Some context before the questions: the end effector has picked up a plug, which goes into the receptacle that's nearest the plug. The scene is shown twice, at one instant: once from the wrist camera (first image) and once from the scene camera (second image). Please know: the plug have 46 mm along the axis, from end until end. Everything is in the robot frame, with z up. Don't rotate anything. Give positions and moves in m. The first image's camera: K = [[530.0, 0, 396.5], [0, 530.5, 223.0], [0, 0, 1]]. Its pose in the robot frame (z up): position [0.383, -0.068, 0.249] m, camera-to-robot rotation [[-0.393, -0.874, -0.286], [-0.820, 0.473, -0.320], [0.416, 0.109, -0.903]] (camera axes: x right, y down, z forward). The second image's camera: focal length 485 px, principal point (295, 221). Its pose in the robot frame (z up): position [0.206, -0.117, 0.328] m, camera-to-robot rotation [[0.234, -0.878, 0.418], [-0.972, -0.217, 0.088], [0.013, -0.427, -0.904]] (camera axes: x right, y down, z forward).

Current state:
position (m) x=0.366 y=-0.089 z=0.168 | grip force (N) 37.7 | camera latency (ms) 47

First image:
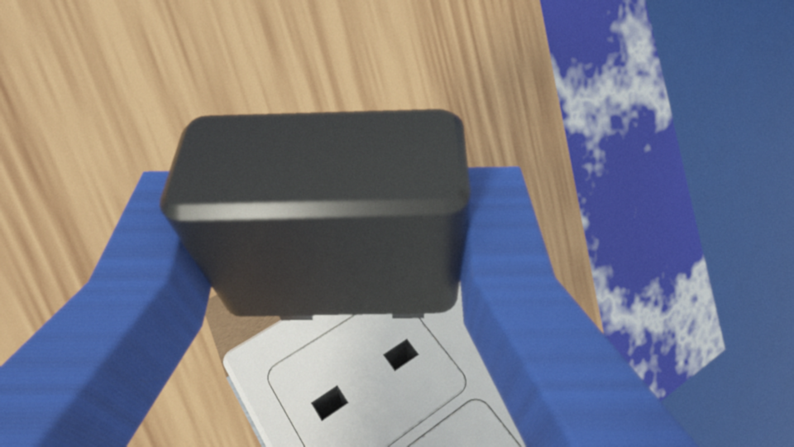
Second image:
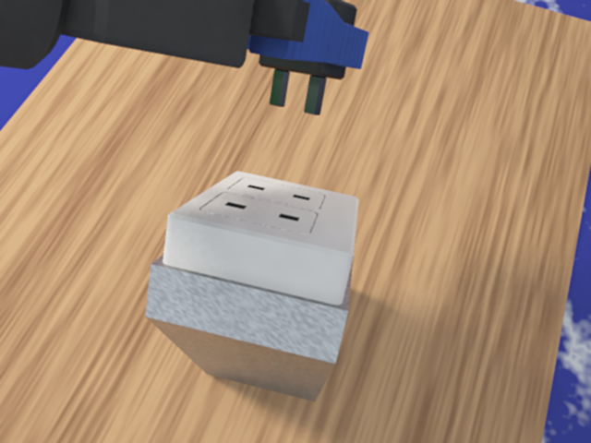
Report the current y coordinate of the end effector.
-0.089 m
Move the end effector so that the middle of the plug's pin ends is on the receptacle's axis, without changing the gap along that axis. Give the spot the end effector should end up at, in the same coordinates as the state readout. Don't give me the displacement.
x=0.366 y=-0.089 z=0.168
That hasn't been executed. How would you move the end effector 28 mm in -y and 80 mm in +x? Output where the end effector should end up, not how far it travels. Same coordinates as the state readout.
x=0.446 y=-0.117 z=0.168
